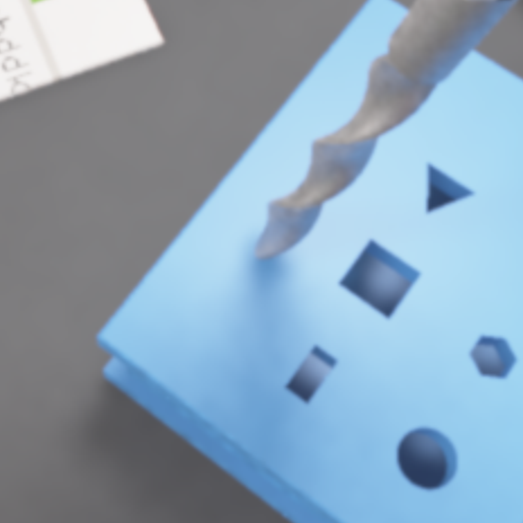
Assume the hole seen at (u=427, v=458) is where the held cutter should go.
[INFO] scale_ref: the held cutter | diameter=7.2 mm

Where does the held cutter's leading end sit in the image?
[269, 240]
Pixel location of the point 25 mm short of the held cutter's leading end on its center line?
[331, 164]
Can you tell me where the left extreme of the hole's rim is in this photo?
[396, 458]
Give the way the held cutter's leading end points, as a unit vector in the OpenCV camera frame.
[-0.19, 0.40, 0.90]
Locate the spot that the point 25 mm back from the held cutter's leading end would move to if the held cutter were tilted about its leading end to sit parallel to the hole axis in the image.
[293, 171]
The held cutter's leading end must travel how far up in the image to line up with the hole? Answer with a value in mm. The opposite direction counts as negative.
-31.1
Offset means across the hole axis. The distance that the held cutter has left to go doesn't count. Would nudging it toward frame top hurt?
Yes
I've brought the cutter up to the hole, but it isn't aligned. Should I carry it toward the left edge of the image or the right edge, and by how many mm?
The right edge, 20.1 mm
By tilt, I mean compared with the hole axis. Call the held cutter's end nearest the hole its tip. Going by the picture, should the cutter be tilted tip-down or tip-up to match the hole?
tip-up
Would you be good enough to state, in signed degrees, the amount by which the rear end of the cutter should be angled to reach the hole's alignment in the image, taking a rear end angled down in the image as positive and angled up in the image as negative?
+3°
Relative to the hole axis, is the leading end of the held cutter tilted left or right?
left
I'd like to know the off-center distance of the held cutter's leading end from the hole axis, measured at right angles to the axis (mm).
37.0
